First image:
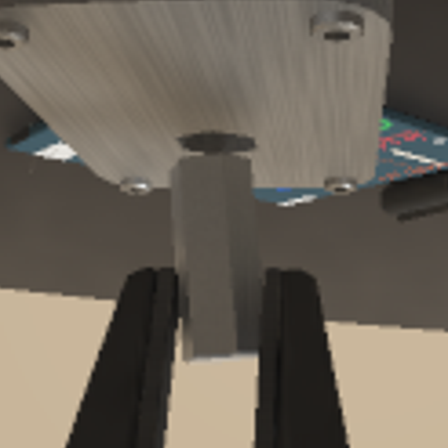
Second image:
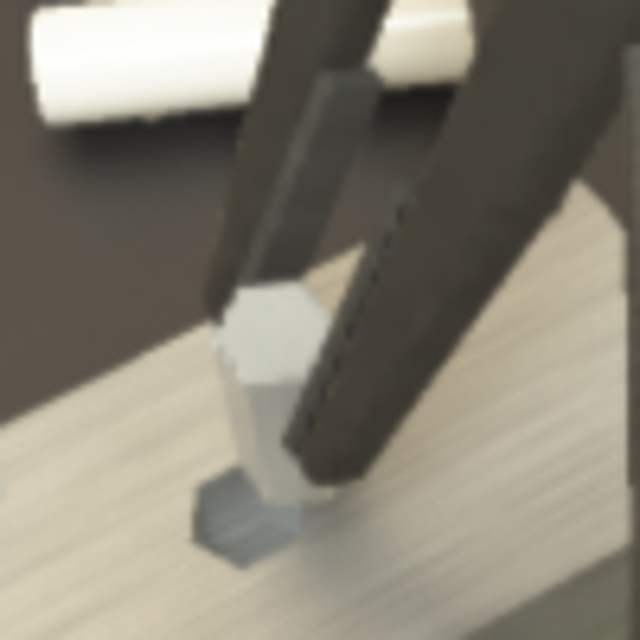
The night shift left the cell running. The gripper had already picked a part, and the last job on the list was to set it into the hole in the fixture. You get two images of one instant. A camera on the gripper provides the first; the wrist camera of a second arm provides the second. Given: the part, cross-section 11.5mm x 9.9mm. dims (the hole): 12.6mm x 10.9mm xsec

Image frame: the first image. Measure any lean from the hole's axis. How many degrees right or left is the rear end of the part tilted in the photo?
6° right.

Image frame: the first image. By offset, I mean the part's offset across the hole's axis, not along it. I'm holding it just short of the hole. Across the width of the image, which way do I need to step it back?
To the right.

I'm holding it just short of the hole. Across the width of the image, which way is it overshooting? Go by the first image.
To the left.

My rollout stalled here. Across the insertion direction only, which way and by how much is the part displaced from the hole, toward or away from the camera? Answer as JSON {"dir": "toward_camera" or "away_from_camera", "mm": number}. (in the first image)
{"dir": "toward_camera", "mm": 6.2}

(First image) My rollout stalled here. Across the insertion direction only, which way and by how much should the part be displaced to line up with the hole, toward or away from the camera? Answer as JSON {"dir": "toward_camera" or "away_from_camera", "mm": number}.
{"dir": "away_from_camera", "mm": 6.2}
